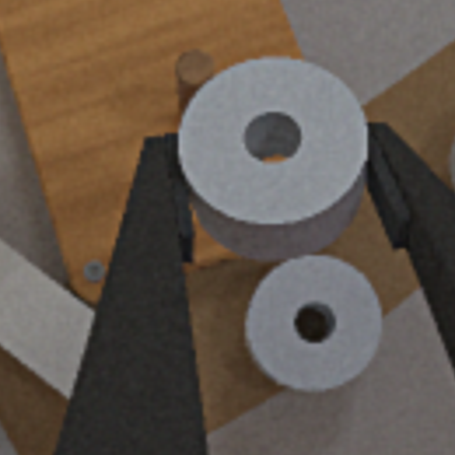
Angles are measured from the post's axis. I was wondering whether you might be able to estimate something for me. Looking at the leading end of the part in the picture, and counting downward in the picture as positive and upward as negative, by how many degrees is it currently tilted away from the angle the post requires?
+16°
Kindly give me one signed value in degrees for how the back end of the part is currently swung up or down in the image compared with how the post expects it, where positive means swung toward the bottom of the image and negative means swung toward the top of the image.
-16°
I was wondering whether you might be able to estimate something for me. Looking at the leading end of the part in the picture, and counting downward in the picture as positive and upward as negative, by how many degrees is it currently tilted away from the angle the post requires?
+16°
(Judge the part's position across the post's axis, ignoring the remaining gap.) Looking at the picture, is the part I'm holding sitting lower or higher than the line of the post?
lower
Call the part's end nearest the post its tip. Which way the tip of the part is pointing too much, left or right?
It points too much to the right.
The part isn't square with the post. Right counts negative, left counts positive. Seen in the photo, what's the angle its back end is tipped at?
5°
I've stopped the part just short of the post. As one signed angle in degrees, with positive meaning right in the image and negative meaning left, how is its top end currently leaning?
-5°
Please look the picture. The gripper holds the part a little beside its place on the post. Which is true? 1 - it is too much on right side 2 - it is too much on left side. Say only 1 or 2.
1
